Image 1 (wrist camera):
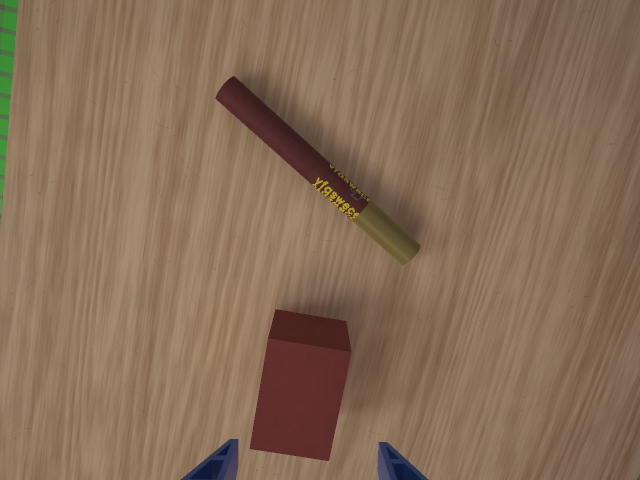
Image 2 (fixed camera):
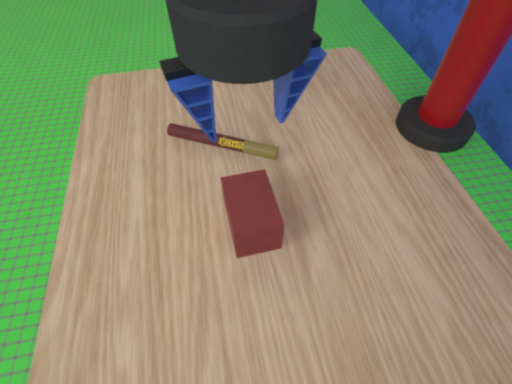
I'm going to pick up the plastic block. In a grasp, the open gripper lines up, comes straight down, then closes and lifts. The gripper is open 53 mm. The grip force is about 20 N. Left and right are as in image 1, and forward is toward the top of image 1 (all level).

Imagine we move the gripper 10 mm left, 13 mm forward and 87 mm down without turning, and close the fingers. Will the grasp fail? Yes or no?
Yes
